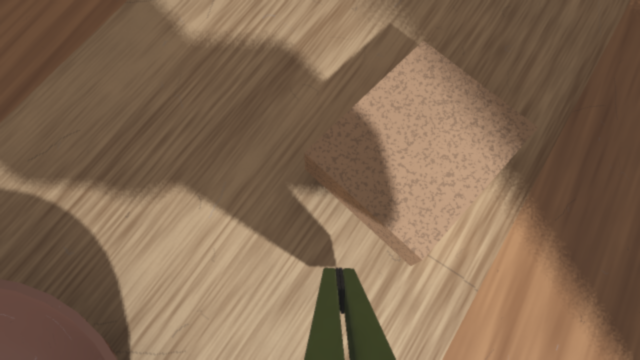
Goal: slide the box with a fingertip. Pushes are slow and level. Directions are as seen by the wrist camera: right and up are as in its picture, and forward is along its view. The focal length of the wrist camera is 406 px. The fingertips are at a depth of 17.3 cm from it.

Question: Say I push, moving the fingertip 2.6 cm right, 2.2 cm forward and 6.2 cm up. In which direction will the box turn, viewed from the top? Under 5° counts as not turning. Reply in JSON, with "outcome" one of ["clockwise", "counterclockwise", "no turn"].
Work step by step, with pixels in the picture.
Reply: The push goes from (338, 278) to (390, 138).
In the picture, it goes mostly up.
The center of mass is at (417, 149).
The push's line passes left of the center of mass.
Pushing up, left of the center of mass, turns it clockwise.
Answer: {"outcome": "clockwise"}
